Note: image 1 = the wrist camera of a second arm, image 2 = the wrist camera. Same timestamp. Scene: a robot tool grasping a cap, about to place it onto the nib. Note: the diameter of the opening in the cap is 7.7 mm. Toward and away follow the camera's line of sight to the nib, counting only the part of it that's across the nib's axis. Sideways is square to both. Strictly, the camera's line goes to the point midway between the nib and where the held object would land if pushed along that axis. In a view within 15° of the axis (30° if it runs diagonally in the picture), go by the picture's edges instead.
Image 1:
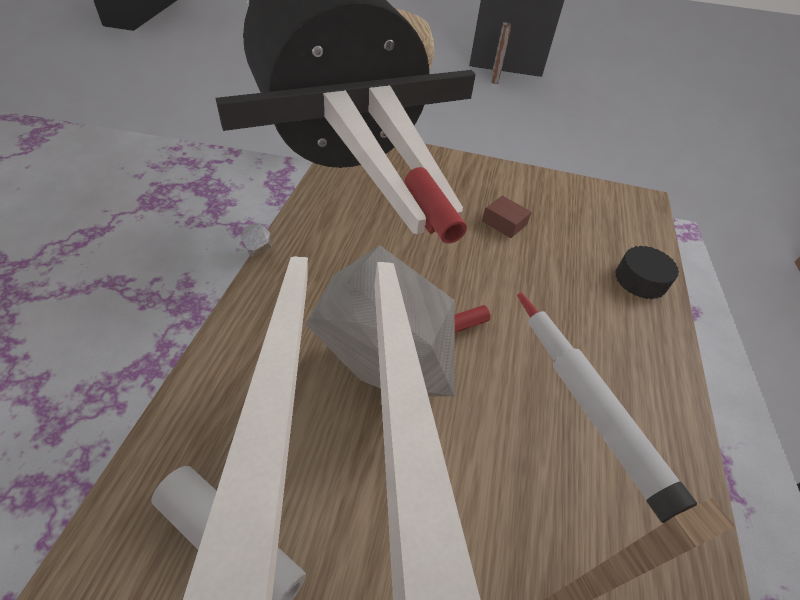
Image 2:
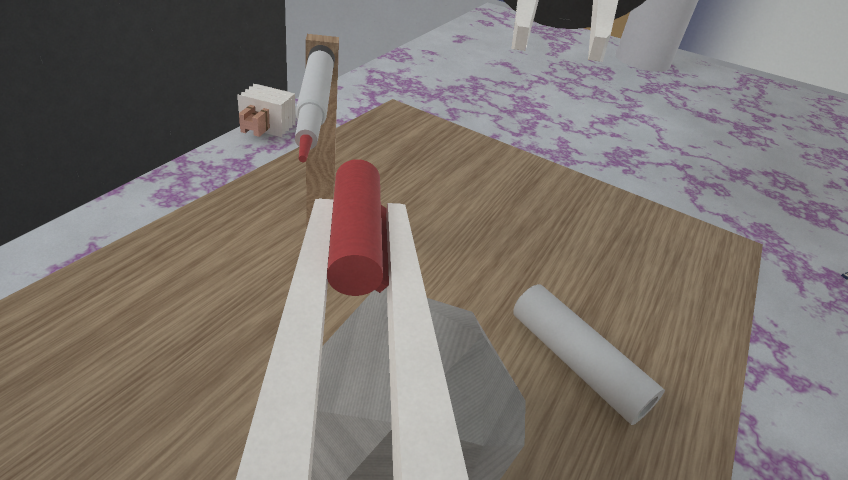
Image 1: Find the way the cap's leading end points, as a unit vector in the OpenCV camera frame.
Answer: [0.37, 0.71, -0.59]
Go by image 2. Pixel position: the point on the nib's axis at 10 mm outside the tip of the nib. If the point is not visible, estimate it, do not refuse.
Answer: (298, 178)
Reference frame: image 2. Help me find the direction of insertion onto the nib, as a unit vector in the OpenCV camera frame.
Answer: [-0.08, -0.63, 0.77]
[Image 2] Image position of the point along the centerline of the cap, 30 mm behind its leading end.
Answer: (355, 263)
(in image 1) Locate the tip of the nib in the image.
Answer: (519, 294)
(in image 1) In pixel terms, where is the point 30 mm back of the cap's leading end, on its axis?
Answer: (420, 183)
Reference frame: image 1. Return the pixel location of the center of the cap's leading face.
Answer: (454, 232)
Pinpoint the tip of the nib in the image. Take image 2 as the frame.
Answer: (302, 158)
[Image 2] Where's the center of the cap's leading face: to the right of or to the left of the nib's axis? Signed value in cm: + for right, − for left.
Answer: 1.42
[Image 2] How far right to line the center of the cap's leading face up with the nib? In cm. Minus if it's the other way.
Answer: -1.42
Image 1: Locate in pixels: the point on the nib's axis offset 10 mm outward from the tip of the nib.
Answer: (505, 274)
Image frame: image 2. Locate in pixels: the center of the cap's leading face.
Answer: (357, 177)
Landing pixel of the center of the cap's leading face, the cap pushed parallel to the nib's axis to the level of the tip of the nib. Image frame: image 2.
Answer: (359, 127)
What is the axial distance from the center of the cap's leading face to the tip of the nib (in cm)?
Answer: 2.51 cm
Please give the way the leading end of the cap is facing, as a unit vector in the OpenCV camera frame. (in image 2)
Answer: [-0.08, -0.63, 0.77]
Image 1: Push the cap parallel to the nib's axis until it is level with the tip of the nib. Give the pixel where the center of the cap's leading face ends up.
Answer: (488, 282)
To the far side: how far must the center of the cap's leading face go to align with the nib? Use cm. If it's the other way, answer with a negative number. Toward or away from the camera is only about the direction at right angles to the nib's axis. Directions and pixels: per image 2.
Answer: 1.21
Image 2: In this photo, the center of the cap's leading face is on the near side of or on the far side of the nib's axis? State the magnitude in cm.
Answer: Near side, 1.21 cm
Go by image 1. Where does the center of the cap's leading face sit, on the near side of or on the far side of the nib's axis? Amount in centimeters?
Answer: Near side, 1.76 cm
